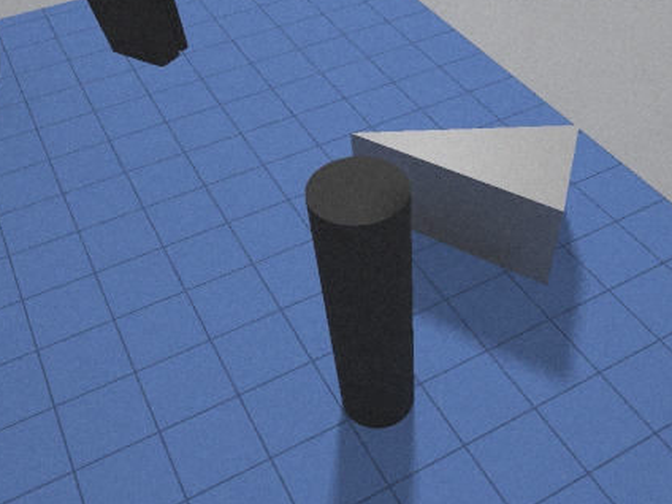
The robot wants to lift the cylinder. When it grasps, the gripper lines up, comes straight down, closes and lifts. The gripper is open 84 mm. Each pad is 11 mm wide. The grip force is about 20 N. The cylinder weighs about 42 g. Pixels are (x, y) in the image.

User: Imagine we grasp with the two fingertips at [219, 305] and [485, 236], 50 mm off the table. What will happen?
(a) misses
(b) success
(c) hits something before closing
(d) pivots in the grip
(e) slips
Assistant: e
